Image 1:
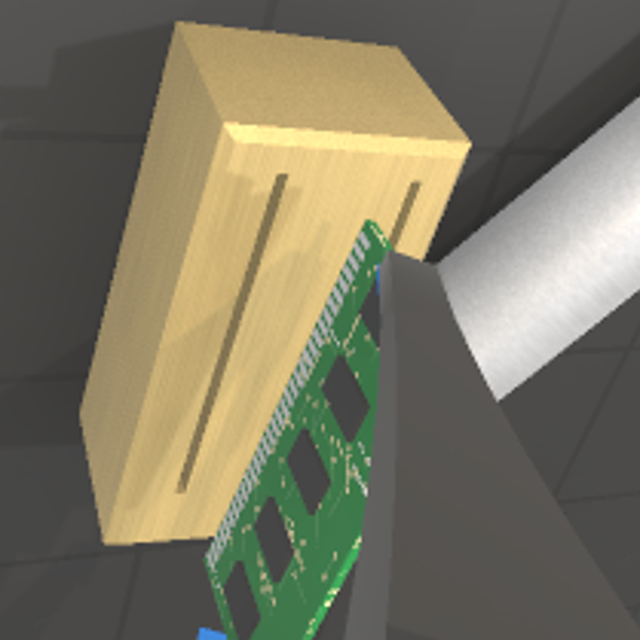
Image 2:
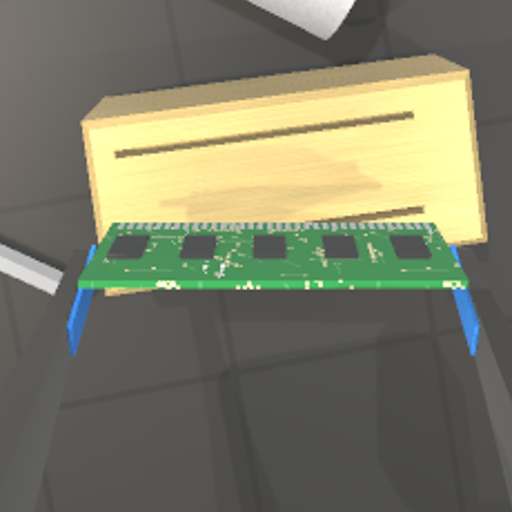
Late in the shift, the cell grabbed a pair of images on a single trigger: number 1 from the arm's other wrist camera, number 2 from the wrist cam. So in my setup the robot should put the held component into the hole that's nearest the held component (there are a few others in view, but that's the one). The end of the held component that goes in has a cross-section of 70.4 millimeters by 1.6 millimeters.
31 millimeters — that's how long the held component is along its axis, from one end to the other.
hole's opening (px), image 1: (226, 348)
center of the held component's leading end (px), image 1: (282, 402)
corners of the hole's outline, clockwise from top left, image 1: (275, 179), (287, 179), (186, 488), (176, 489)
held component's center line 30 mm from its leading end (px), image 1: (348, 556)
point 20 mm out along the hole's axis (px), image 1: (259, 440)
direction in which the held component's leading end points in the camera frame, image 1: [-0.31, -0.49, 0.81]
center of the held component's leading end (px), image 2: (273, 226)
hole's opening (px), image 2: (277, 229)
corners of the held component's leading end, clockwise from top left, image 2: (118, 222), (427, 222), (427, 229), (118, 229)
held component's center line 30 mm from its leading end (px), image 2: (273, 283)
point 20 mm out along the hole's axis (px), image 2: (282, 262)
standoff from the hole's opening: 13 mm
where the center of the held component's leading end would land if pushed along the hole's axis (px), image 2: (270, 207)
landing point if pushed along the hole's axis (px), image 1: (259, 343)
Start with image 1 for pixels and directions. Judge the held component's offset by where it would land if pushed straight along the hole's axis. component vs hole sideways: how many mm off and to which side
5 mm, right
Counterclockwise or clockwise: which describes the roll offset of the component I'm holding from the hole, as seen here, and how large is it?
Clockwise, 7.1°.
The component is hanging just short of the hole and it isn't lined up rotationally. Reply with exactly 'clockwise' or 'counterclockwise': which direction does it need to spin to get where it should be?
counterclockwise
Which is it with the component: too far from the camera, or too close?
Too far from the camera, 2 mm.
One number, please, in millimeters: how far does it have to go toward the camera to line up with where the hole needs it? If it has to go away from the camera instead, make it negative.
+2 mm
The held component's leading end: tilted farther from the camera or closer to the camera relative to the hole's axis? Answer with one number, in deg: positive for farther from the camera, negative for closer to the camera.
2.7
